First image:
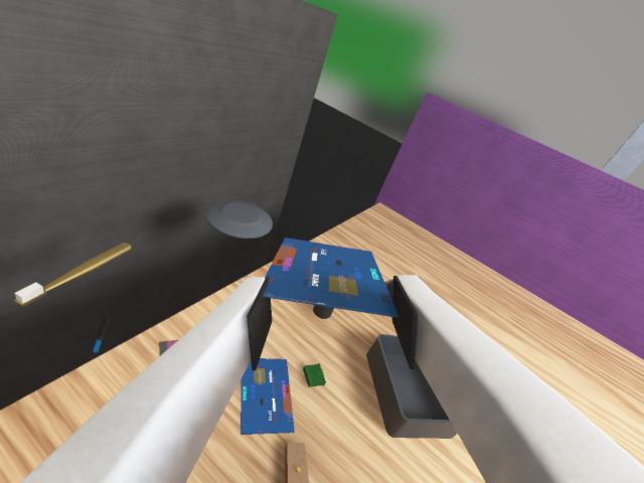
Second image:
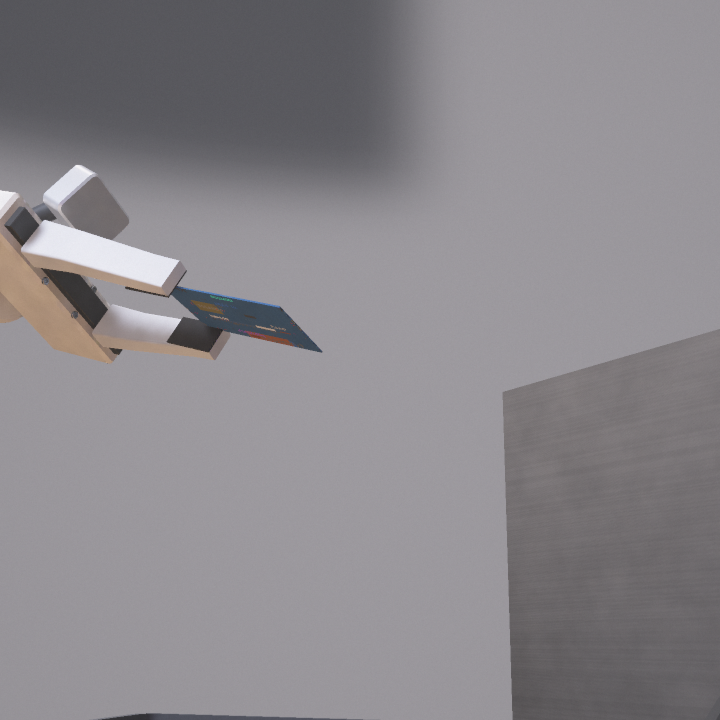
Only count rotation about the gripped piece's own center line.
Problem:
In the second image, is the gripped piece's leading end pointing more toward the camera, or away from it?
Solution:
toward
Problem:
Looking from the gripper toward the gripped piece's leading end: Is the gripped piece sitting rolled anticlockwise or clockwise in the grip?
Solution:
clockwise
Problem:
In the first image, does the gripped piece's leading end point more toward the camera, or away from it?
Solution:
away
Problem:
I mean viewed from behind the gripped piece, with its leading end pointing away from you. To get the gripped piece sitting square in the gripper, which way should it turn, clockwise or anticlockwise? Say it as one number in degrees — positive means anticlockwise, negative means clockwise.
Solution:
10
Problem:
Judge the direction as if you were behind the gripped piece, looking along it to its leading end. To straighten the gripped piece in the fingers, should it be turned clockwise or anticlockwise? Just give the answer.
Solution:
anticlockwise
